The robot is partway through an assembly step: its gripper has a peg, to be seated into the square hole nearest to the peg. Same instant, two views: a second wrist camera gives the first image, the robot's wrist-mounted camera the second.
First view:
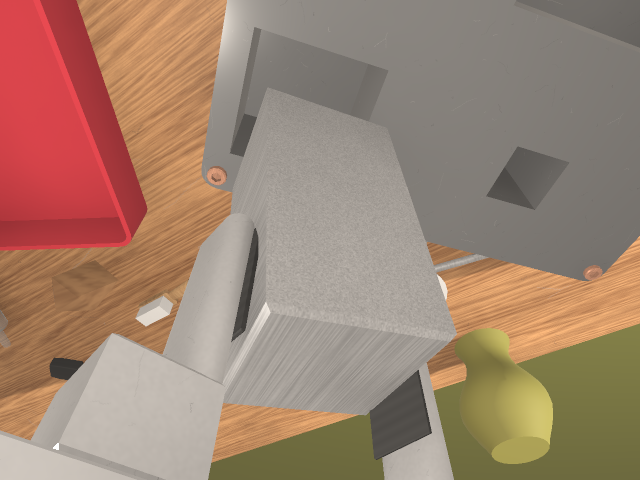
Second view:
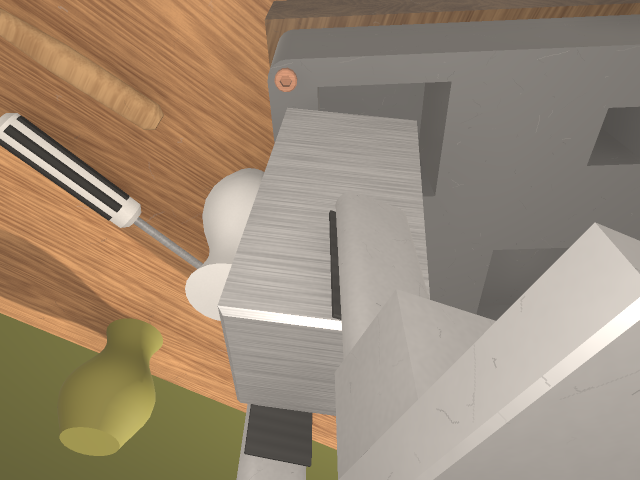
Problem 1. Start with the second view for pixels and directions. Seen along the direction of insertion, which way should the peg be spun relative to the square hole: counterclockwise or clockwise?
It should be spun counterclockwise.
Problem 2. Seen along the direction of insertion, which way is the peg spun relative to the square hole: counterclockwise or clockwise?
It's spun clockwise.
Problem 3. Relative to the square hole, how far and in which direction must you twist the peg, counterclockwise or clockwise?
Twist it 5° counterclockwise.
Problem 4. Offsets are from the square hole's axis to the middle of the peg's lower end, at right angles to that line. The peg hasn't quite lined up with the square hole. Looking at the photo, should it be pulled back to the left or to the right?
It should be pulled back to the right.
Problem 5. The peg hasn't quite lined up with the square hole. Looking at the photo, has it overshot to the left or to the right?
It has overshot to the left.
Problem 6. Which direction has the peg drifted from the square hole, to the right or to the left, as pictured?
It has drifted to the left.
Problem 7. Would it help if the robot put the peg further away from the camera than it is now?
No
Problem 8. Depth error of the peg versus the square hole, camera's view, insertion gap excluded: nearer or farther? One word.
farther
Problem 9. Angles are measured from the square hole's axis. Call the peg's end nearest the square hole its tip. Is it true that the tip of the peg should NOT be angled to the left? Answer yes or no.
no
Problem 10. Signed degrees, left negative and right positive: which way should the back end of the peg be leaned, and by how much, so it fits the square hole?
+8°
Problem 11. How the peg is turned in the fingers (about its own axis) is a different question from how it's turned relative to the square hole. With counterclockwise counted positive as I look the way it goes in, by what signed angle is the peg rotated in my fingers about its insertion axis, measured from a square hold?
20°
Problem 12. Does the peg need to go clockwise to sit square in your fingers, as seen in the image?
Yes
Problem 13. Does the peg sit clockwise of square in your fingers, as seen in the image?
No
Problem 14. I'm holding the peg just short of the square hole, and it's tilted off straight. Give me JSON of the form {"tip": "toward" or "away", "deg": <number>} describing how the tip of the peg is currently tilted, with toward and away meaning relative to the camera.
{"tip": "toward", "deg": 6}
